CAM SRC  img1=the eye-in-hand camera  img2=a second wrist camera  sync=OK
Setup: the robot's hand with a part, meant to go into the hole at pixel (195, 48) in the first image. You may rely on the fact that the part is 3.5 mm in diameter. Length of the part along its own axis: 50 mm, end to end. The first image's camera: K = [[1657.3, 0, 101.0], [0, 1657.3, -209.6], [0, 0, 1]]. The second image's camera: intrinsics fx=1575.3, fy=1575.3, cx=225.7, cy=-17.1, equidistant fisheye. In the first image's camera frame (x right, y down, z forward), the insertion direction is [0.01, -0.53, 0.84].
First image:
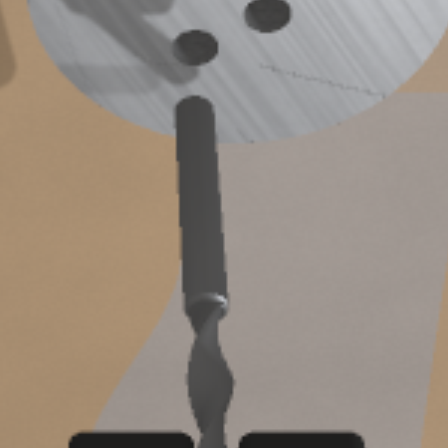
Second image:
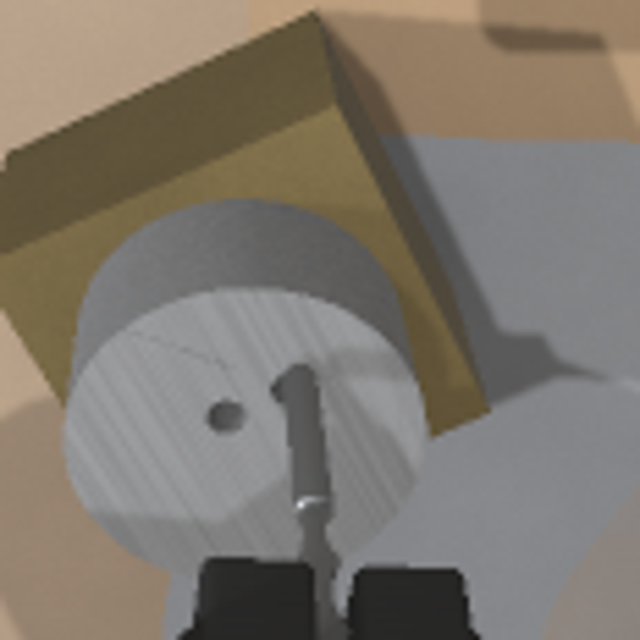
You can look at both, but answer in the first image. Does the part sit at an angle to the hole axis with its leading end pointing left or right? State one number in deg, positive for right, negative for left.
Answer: 0.0
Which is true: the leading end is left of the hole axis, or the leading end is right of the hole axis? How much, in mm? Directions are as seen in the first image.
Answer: 0.4 mm left
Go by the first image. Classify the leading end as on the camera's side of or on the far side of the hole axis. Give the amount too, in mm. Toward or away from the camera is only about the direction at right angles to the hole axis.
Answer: 3.8 mm to the far side
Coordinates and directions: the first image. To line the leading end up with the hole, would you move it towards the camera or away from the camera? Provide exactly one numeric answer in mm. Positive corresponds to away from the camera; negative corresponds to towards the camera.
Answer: -3.8
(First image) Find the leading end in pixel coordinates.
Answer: [194, 107]
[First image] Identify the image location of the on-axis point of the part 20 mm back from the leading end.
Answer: [205, 287]
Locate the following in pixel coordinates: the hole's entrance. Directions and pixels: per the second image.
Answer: [291, 390]
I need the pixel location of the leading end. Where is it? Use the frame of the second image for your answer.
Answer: [299, 376]
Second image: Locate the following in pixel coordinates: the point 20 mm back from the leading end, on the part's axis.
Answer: [313, 497]
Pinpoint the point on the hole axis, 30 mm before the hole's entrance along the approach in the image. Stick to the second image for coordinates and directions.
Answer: [310, 578]
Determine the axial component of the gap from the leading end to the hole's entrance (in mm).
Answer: 3.4
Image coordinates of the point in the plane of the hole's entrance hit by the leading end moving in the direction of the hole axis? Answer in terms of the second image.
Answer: [297, 358]
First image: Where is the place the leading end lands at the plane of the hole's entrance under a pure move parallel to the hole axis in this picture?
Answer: [192, 80]
